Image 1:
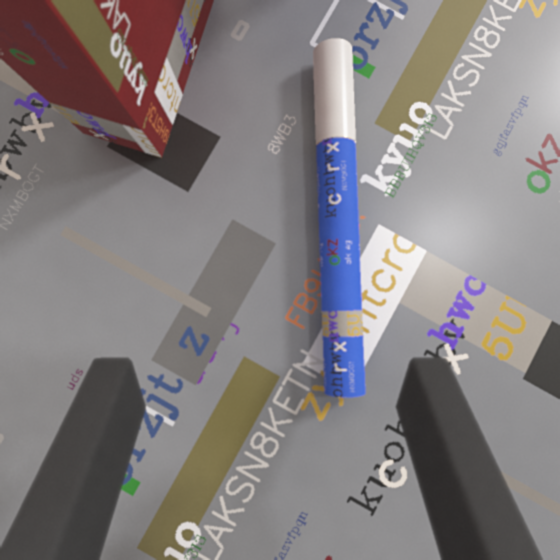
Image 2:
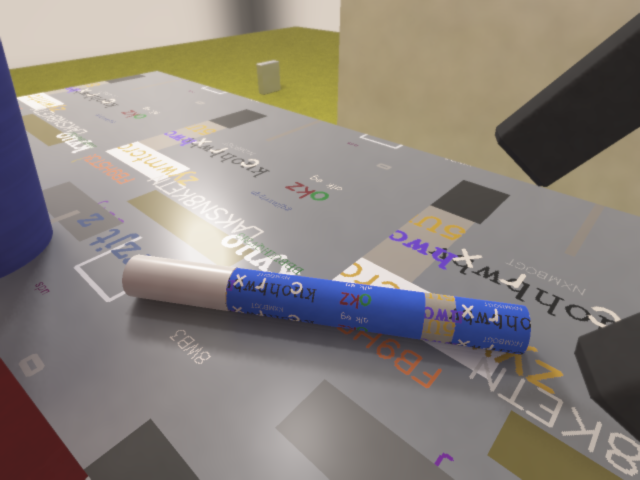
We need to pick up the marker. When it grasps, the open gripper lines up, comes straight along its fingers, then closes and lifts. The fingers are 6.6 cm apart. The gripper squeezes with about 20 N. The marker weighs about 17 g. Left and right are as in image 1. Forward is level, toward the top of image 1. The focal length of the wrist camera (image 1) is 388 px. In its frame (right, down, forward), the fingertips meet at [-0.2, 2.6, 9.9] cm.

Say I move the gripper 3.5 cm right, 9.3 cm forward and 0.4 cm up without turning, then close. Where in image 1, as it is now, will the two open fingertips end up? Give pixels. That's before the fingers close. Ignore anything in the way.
[278, 20] and [529, 24]

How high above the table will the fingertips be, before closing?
6.7 cm

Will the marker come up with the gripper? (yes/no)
no

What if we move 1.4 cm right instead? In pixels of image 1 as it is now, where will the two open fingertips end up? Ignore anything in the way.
[196, 381] and [454, 380]

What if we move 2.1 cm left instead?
[58, 381] and [320, 380]
